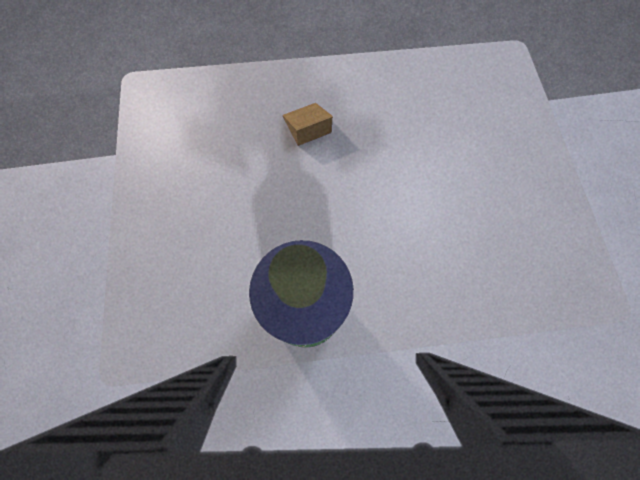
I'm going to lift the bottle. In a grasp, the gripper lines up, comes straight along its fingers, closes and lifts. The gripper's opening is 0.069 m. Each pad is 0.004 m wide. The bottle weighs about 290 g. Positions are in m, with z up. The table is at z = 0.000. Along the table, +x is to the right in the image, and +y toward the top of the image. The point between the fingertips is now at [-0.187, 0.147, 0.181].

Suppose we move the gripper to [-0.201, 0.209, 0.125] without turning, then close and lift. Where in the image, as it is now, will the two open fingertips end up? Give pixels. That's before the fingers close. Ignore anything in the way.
[240, 249] and [356, 247]

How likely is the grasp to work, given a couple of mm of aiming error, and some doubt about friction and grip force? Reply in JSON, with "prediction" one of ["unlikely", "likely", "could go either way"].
{"prediction": "likely"}

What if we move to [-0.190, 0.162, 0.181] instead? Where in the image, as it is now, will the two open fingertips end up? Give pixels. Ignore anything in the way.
[229, 321] and [402, 318]

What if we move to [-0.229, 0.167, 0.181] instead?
[133, 309] and [305, 307]

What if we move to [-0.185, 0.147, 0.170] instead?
[247, 360] and [412, 357]

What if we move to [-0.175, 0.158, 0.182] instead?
[266, 333] and [442, 330]
